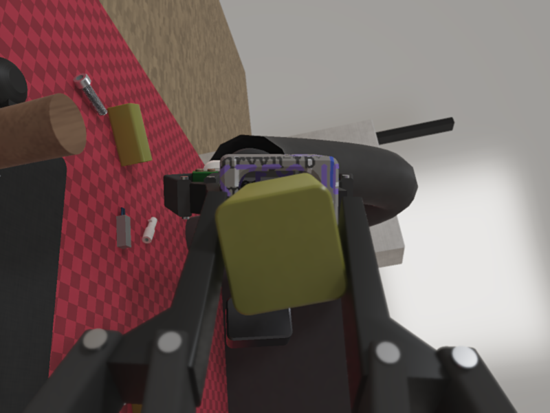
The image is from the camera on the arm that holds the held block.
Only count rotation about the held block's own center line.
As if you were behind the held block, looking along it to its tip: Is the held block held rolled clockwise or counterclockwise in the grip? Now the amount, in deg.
Counterclockwise, 13 degrees

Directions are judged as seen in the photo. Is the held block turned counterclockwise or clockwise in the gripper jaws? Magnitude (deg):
Counterclockwise, 13 degrees

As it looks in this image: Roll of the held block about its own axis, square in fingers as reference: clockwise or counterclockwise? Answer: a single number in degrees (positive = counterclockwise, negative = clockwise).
13

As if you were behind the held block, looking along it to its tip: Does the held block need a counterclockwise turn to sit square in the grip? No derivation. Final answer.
No
